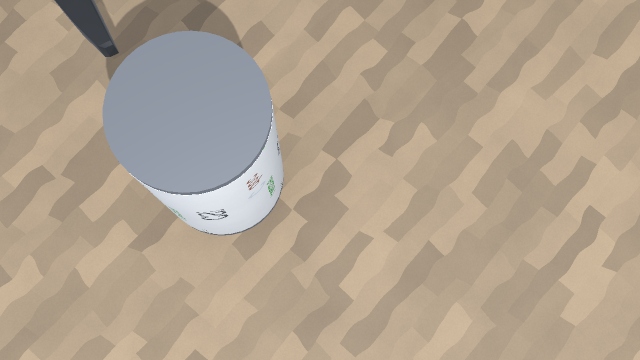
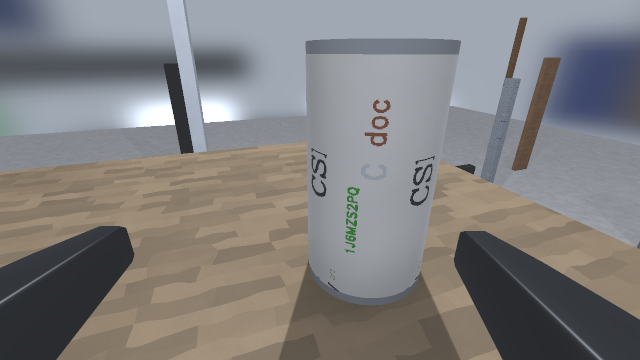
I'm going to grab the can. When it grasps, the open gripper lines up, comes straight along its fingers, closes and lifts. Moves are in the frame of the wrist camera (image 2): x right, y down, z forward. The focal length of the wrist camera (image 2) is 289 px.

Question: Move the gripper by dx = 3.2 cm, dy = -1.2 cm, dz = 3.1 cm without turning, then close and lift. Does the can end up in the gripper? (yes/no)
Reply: no

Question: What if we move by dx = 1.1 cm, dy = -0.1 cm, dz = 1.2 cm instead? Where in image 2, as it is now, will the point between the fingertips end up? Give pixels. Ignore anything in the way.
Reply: [326, 233]

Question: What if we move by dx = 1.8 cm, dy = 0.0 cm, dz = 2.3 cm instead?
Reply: [341, 231]

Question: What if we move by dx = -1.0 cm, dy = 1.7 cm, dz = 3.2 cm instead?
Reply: [277, 267]

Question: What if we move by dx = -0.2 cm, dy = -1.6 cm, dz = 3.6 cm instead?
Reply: [294, 189]

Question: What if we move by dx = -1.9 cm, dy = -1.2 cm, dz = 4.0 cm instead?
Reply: [259, 198]

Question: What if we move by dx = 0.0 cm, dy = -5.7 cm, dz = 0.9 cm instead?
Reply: [294, 77]
